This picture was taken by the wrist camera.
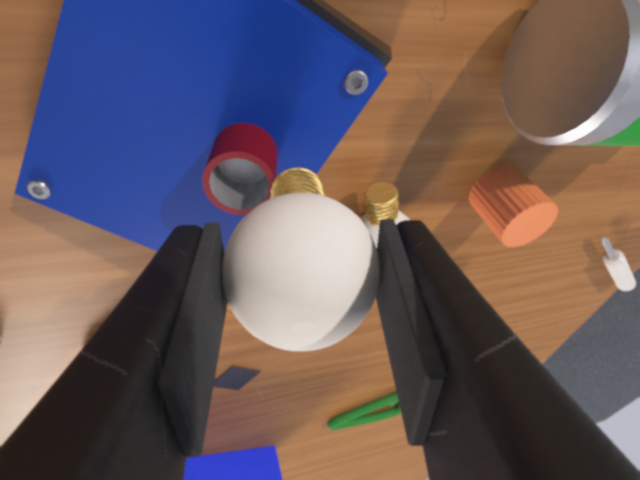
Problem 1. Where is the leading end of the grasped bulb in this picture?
(297, 189)
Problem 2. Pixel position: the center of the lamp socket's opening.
(239, 184)
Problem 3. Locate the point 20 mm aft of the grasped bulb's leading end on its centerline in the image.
(300, 243)
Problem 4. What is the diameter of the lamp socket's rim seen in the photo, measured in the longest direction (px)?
59
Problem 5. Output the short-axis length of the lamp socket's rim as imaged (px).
50
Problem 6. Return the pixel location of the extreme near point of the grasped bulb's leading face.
(300, 167)
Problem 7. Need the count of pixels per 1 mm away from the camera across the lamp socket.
3.8
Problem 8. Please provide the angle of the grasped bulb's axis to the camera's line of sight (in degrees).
31
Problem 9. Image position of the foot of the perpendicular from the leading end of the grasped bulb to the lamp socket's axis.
(238, 189)
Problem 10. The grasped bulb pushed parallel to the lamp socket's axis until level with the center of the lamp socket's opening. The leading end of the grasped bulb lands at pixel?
(297, 185)
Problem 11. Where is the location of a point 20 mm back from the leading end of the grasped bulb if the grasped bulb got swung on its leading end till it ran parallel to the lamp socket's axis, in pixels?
(298, 243)
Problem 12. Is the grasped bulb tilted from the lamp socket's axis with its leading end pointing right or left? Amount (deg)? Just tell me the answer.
1° left
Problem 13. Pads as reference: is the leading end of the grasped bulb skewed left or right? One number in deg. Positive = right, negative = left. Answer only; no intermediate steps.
-1
